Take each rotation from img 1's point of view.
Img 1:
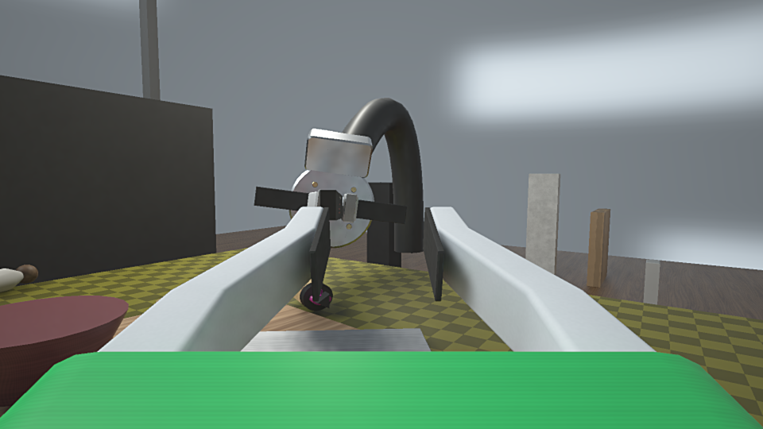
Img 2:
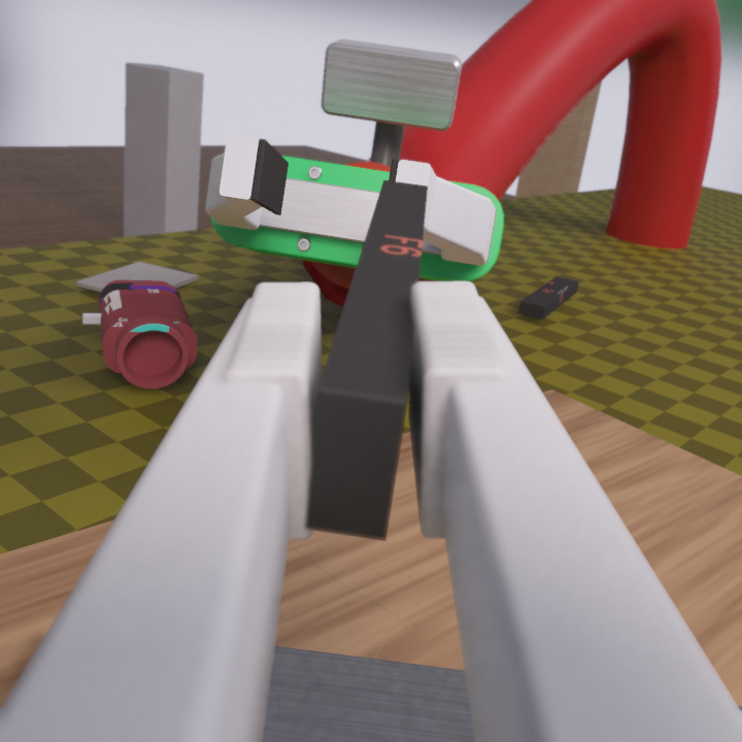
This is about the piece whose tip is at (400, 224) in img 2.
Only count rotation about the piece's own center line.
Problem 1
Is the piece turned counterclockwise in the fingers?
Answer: Yes
